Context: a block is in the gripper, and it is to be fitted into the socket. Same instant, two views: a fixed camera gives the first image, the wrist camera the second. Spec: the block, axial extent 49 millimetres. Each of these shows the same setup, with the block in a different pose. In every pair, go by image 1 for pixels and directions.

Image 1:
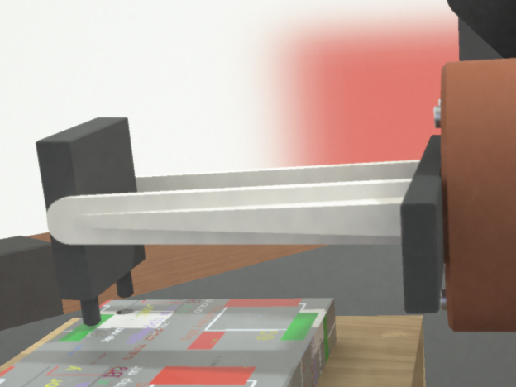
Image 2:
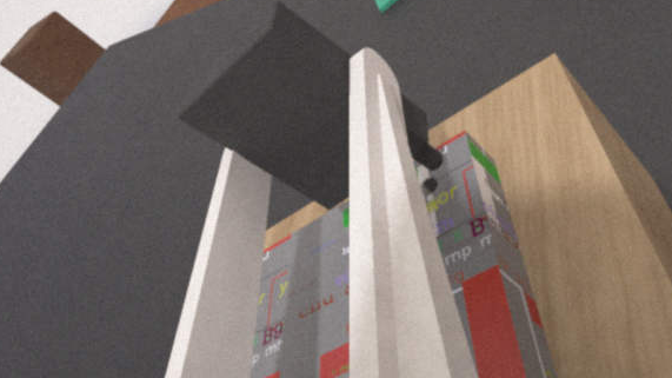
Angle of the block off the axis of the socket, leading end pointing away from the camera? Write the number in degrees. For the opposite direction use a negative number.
+6.6

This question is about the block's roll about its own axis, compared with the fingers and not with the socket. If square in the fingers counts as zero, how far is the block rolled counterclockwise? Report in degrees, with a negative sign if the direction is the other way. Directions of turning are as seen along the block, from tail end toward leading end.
-5.2

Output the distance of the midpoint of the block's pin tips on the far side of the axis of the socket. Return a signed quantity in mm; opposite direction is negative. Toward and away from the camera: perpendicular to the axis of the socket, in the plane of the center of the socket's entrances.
+5.5
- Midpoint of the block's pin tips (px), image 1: x=109, y=309
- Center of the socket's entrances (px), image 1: x=111, y=322

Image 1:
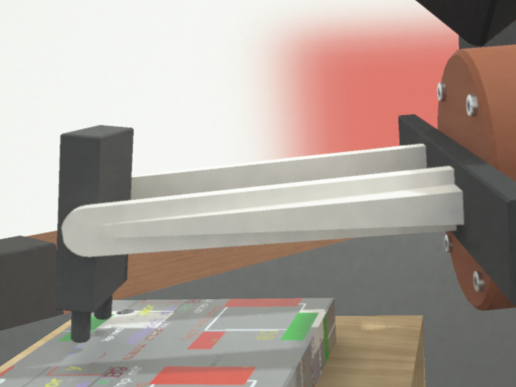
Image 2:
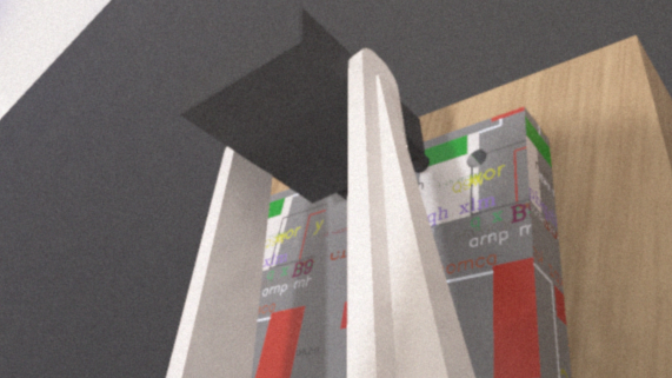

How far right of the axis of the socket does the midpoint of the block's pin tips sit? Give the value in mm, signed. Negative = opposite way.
-4.8

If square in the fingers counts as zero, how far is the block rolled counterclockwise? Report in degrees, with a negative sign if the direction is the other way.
-5.4

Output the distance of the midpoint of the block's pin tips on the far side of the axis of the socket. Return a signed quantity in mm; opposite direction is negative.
-11.2
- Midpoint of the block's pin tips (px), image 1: x=92, y=328
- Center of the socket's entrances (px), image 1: x=111, y=322

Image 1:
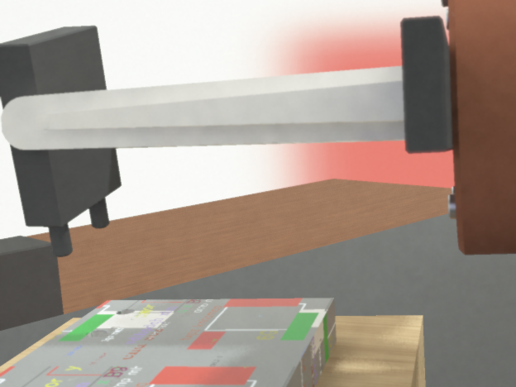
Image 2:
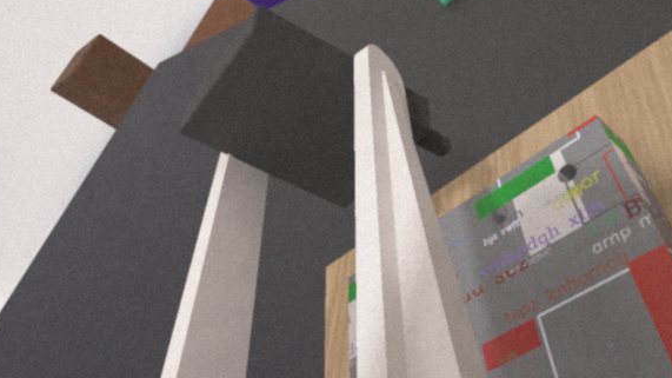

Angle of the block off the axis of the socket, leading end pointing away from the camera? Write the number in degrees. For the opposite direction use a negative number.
+8.5

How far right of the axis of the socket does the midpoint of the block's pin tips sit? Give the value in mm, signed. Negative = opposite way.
-4.7

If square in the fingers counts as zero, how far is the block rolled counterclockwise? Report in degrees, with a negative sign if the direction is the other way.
-4.0

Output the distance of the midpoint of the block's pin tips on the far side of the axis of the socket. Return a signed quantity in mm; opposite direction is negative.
-11.8
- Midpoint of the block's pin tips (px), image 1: x=83, y=239
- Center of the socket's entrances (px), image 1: x=111, y=322

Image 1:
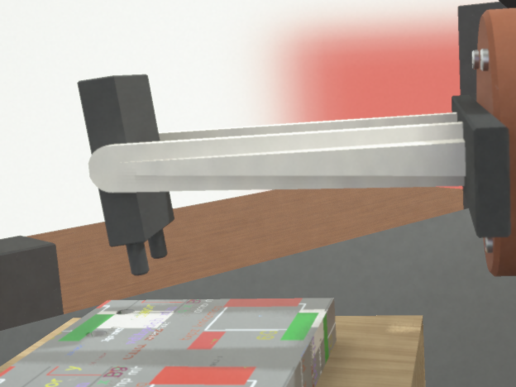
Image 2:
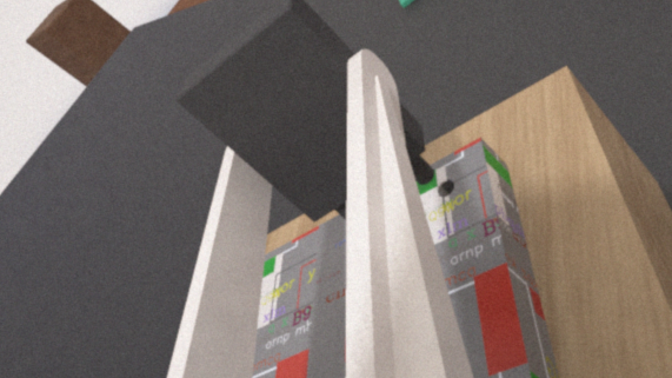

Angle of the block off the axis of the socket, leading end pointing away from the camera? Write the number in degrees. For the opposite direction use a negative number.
-1.9

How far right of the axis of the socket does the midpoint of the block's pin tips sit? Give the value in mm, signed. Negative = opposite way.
+11.5

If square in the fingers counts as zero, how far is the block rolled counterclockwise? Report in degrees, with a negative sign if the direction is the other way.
+3.0
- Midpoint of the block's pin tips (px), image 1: x=150, y=265
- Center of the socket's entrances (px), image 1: x=111, y=322
